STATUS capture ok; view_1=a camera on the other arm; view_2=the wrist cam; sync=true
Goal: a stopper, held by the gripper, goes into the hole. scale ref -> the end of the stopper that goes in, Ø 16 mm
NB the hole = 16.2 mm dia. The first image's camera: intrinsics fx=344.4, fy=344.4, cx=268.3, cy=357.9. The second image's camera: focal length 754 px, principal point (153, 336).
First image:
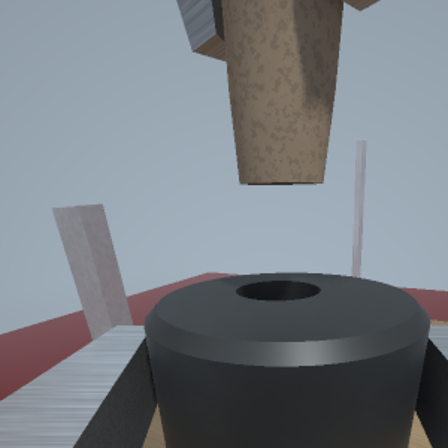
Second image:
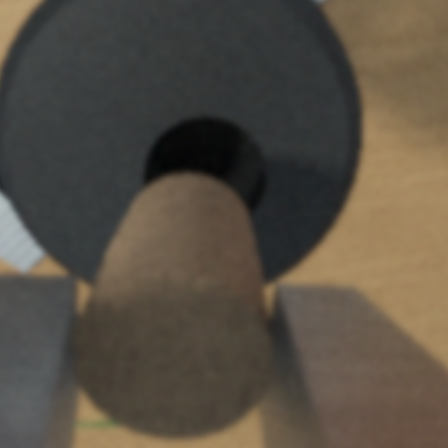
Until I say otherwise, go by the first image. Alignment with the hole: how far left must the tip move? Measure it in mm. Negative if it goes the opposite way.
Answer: 1
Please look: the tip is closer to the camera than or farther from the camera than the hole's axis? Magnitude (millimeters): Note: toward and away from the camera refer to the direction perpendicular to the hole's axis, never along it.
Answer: 1 mm closer
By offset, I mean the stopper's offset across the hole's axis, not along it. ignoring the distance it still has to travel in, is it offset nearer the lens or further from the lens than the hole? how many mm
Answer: nearer the lens, 1 mm
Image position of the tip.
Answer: (281, 183)
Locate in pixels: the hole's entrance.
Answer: (278, 289)
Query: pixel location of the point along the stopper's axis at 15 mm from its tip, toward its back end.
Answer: (282, 69)
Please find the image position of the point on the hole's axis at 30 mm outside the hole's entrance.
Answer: (276, 97)
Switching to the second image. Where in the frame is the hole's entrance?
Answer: (204, 178)
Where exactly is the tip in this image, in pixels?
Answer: (188, 233)
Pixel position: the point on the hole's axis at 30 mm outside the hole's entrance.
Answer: (198, 293)
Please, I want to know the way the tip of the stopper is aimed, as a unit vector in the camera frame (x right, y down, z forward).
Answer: [0.10, -0.55, 0.83]
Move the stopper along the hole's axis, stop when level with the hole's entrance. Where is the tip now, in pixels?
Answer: (193, 173)
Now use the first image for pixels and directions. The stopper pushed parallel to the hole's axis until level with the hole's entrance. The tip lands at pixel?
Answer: (282, 291)
